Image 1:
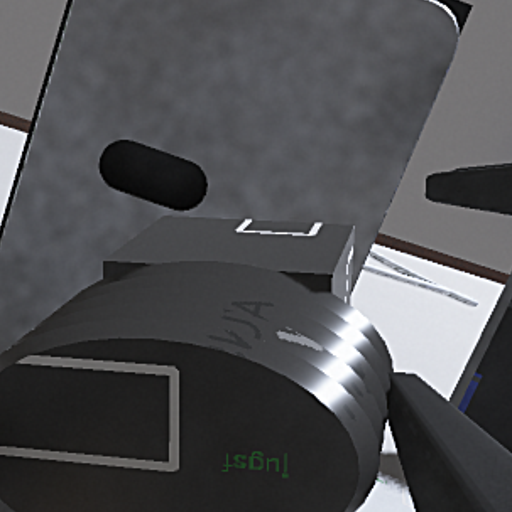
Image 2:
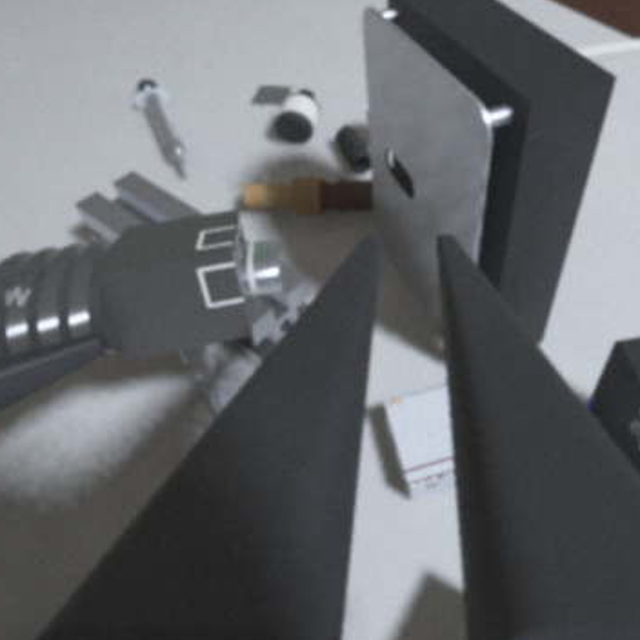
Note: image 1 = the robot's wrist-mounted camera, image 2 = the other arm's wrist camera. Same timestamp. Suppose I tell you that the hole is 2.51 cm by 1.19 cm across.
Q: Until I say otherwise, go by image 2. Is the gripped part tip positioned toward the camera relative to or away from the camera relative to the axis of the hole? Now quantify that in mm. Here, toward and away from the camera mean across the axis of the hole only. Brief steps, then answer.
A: Image 2: tip at (279, 263), hole at (399, 173)
Image 1: tip at (265, 286), hole at (153, 175)
Let g be the gap along the axis, d the offset away from image 2's camera, and s the offset downward in image 2
s ≈ 16.4 mm
In image 2 it looks 45.1 mm out along the axis: 0.94 g + 0.34 d - 0.01 s = 45.1
In image 1 it looks 23.0 mm across the axis (right is positive): -0.84 d + 0.55 s = 23.0
Solving: g = 54.2 mm, d = -16.6 mm
Final answer: Toward, 16.6 mm

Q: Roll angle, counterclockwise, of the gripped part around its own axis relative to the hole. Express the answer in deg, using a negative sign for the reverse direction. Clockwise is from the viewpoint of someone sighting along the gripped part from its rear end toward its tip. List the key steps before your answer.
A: Across its tip, its midline runs from (276, 248) to (282, 277)
Matched to the hole, that would run from (276, 251) to (281, 274)
So it's rolled about 20° counterclockwise
Final answer: +20

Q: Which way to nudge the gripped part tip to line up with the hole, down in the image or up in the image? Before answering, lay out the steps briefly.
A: Tip at (279, 263), hole at (399, 173)
Gap along the axis ≈ 54.2 mm
Pushed straight in, it lands at (429, 211)
Its miss has a component of 45.1 px down in the image
Scale that way ≈ 2.76 px/mm
Offset = 45.1 / 2.76 = 16.3 mm
Final answer: Up

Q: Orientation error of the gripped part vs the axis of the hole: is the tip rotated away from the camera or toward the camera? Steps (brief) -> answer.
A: If it were straight, the gripped part would be seen about 84° from end-on
It's seen about 94° from end-on
Its rear end leans 94 - 84 = 10° away from the camera, so its tip points toward the camera
Final answer: Toward

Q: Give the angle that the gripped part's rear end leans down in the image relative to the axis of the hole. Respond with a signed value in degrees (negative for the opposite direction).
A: -9
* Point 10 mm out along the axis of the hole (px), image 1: (151, 186)
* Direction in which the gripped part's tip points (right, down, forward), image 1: [0.22, -0.31, 0.93]
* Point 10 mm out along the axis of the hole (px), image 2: (375, 181)
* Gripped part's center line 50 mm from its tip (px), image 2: (112, 293)
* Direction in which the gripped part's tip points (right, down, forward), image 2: [0.97, -0.17, 0.17]
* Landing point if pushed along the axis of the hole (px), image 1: (250, 211)

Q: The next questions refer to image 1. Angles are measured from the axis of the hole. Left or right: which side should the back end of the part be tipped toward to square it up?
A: Right

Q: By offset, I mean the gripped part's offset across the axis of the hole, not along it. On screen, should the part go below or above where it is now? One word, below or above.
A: above

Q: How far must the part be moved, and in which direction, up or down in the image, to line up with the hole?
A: 8.1 mm up
